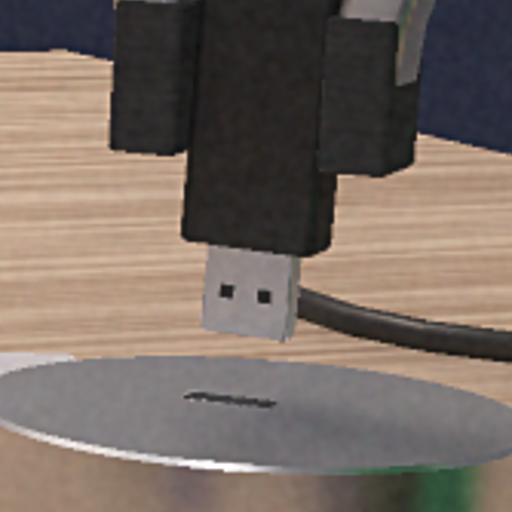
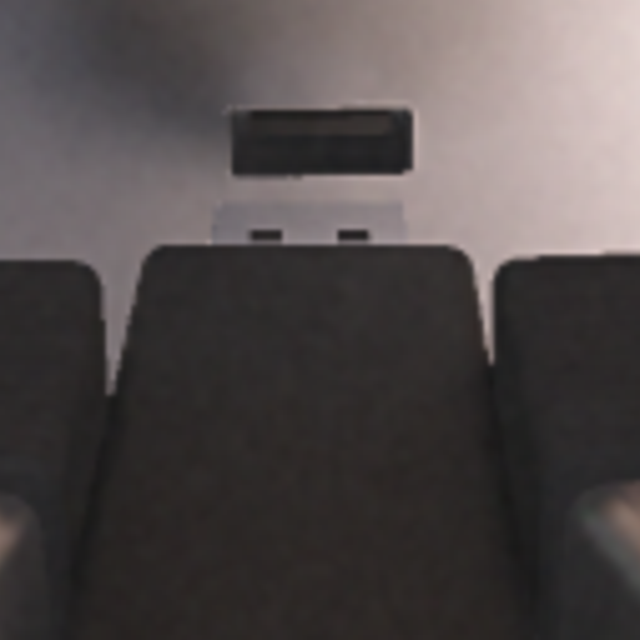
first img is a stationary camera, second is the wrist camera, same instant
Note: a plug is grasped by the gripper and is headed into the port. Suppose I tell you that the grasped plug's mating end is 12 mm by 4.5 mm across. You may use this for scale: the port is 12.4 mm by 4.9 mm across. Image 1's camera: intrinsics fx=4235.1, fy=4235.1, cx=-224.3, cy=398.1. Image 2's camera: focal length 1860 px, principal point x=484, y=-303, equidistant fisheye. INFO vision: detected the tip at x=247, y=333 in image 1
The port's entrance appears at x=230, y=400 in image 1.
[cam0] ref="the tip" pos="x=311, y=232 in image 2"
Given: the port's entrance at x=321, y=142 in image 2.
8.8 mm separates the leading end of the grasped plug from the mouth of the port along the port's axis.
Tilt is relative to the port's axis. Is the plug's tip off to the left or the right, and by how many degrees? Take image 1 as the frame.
The left, 2°
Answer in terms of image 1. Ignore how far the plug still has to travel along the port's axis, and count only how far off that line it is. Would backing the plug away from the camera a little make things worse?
Yes
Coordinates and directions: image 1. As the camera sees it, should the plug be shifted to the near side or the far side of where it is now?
the near side
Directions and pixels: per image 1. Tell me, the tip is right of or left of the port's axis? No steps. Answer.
Right
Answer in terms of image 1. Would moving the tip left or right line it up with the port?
Left
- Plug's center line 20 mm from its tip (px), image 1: x=260, y=186
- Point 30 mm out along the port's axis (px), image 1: x=244, y=178
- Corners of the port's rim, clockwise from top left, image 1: x=180, y=397, x=192, y=391, x=280, y=402, x=269, y=408
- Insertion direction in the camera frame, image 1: [-0.04, 0.98, 0.20]
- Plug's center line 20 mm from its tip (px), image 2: x=306, y=381
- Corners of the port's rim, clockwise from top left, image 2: x=227, y=110, x=412, y=106, x=413, y=173, x=230, y=177
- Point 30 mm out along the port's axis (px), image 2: x=332, y=346
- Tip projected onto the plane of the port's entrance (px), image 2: x=309, y=180
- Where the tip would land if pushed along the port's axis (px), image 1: x=243, y=397
